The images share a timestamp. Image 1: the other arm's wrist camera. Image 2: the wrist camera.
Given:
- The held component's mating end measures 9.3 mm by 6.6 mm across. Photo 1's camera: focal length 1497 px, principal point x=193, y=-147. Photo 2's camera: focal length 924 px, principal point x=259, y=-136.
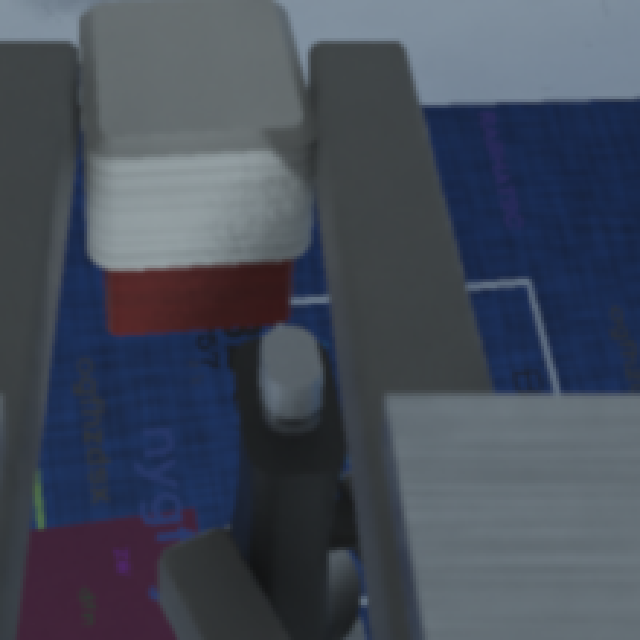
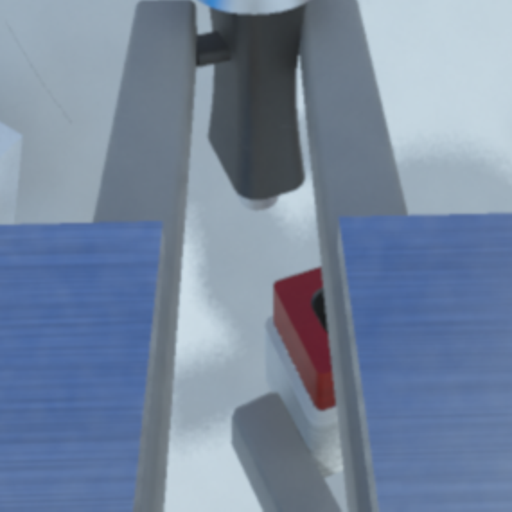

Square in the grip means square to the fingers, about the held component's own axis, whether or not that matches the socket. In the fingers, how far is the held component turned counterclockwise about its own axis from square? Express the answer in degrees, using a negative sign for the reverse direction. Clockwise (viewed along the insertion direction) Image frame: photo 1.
20.2

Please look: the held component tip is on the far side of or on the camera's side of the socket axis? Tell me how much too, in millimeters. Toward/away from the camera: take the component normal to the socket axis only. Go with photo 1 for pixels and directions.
far side, 9.5 mm

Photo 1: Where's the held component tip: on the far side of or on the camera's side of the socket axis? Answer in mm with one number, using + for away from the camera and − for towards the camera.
9.5

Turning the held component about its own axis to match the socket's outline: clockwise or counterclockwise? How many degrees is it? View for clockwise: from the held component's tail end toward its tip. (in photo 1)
0.0°

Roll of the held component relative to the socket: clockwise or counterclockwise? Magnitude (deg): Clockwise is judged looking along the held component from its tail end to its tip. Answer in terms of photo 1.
0.0°

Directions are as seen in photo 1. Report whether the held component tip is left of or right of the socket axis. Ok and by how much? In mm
right, 11.2 mm
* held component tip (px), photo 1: x=291, y=355
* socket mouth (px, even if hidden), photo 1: x=190, y=253
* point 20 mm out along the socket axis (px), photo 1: x=188, y=393
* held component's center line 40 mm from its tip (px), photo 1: x=278, y=582
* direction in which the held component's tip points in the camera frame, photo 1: [0.01, -0.88, -0.48]
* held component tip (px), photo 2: x=255, y=191
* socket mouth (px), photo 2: x=340, y=310
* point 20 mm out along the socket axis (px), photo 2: x=343, y=220
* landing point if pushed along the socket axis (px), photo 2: x=256, y=299
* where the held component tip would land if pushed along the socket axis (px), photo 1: x=300, y=194
